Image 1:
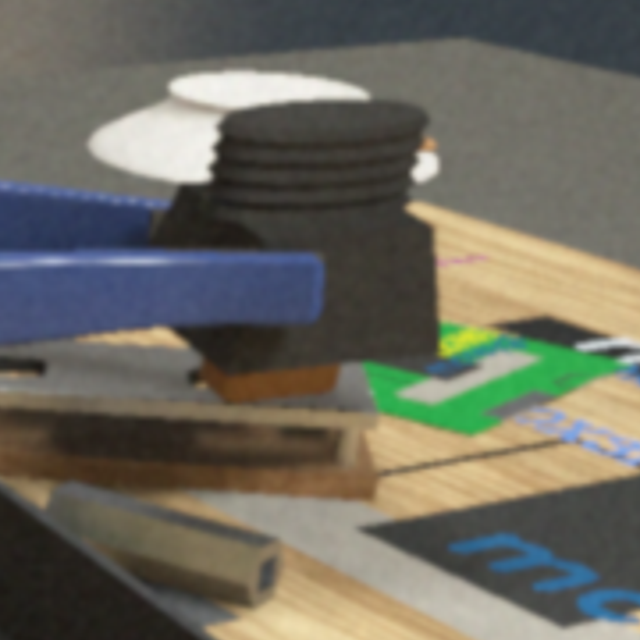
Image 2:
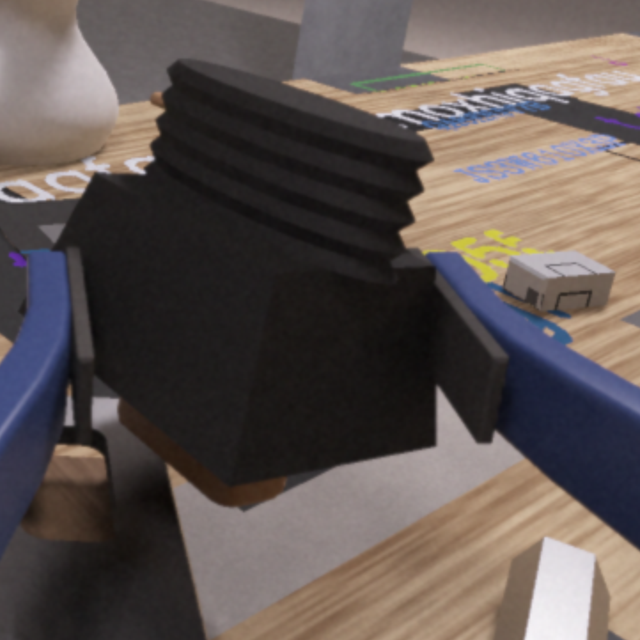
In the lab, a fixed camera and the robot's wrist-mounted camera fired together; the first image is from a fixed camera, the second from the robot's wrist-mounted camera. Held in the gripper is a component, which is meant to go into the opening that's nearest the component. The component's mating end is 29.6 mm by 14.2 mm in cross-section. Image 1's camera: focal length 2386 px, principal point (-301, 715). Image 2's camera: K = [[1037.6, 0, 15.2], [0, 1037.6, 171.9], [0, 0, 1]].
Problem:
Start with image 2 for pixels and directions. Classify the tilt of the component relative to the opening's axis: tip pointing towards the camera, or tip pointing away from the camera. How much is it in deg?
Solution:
Towards, 5.4 degrees
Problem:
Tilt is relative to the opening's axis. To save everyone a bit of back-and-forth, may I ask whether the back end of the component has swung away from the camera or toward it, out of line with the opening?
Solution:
Away
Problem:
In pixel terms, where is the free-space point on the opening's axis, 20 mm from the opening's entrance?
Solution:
(76, 370)
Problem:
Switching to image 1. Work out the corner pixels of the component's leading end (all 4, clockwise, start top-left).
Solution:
(195, 377), (303, 366), (338, 391), (228, 404)
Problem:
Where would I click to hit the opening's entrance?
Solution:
(255, 381)
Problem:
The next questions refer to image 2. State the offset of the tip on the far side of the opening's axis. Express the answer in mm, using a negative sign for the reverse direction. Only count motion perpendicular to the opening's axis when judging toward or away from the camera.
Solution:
+4
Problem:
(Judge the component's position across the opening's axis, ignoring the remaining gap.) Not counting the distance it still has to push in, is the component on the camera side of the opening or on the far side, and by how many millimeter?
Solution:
On the far side, 4 mm.
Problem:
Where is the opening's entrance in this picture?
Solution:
(66, 478)
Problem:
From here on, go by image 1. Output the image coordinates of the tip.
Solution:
(266, 384)
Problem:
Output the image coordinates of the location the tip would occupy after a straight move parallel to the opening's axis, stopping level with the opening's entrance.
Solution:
(263, 409)
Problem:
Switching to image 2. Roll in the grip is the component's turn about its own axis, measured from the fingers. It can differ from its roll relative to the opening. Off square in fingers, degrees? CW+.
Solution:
-31.2°
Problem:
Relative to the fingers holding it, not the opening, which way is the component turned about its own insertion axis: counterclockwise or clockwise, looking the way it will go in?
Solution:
Counterclockwise
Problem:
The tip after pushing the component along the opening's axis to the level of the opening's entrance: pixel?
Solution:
(190, 482)
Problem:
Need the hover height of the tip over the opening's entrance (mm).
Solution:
6 mm
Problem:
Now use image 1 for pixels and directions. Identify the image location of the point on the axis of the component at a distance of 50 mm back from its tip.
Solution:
(315, 164)
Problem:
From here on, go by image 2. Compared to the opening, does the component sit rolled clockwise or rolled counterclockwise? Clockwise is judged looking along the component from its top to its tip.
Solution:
Counterclockwise
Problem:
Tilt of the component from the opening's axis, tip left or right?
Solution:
Left
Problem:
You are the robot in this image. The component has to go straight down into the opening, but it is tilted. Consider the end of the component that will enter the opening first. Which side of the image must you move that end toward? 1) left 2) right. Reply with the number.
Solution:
2
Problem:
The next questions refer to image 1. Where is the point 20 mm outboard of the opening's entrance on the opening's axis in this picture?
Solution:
(266, 295)
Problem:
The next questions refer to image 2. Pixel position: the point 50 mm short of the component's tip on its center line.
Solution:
(271, 163)
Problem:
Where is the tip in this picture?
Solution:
(194, 454)
